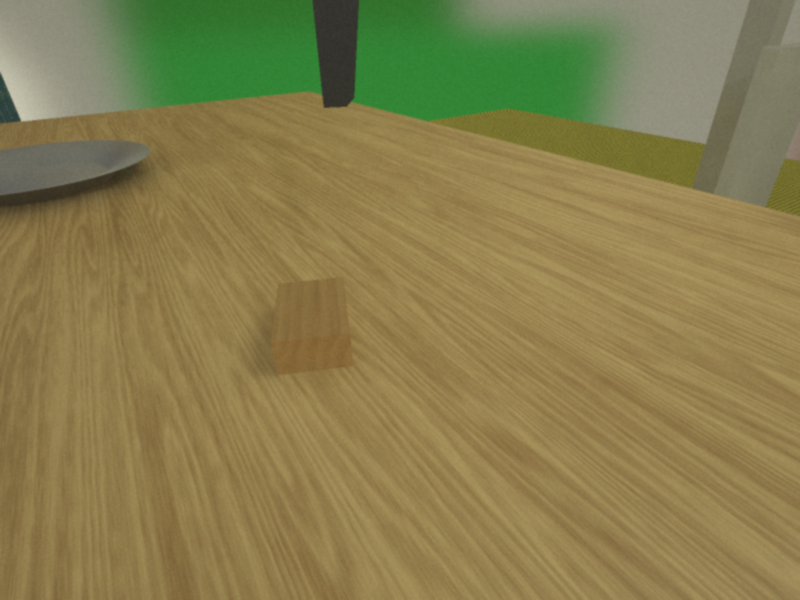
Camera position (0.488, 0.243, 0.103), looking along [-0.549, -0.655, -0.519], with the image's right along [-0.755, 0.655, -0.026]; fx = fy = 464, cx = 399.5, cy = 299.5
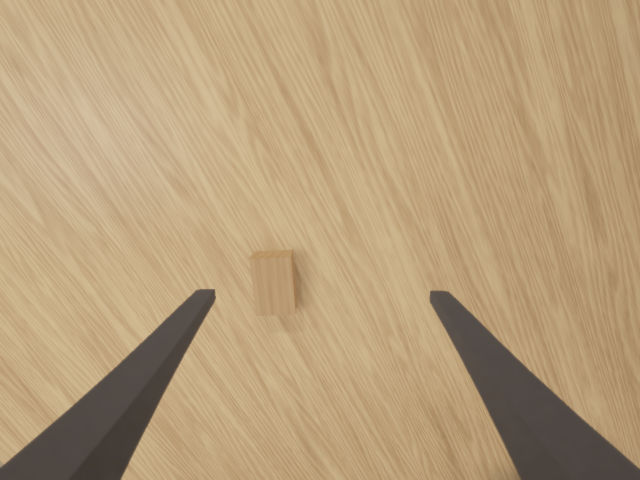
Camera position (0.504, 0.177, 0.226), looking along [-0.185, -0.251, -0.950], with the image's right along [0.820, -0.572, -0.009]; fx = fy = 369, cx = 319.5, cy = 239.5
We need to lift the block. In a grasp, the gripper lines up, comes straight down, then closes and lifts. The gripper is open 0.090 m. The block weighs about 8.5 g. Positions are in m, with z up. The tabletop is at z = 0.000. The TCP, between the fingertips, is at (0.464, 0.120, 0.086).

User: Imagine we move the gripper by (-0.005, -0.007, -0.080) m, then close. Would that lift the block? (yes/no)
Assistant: no

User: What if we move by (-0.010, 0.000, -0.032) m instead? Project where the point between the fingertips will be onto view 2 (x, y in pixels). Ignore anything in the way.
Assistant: (307, 275)

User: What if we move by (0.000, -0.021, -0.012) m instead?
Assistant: (348, 316)

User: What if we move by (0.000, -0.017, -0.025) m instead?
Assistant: (341, 296)

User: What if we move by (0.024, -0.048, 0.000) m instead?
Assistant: (428, 347)

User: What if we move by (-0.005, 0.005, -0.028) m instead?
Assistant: (308, 267)

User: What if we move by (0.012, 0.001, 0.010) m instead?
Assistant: (345, 289)

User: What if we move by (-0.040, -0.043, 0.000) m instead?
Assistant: (304, 407)

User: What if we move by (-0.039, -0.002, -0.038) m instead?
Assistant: (266, 302)
